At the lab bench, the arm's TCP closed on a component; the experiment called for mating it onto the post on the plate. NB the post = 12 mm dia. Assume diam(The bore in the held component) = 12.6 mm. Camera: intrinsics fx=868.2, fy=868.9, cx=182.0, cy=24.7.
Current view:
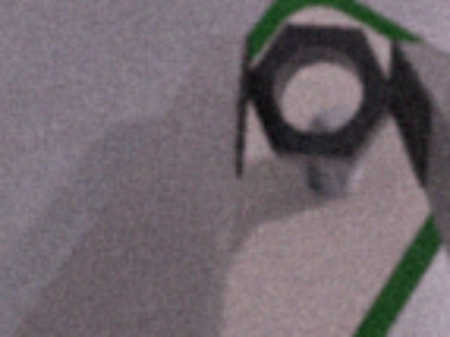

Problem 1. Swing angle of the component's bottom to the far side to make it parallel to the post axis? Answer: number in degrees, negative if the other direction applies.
-12
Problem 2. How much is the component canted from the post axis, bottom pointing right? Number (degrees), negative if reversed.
6
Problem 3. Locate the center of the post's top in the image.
(338, 137)
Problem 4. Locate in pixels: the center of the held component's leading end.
(323, 103)
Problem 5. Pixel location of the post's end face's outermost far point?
(346, 107)
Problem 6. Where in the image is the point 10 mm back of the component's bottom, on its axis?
(317, 89)
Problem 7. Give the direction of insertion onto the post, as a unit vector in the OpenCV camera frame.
[0.07, 0.44, 0.89]
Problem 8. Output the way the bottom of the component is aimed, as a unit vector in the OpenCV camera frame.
[0.23, 0.28, 0.93]
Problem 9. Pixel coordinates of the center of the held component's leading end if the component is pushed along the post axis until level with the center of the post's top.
(316, 136)
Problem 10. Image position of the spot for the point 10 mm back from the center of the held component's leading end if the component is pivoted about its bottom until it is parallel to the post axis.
(328, 77)
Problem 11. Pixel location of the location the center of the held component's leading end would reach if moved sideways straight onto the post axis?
(348, 103)
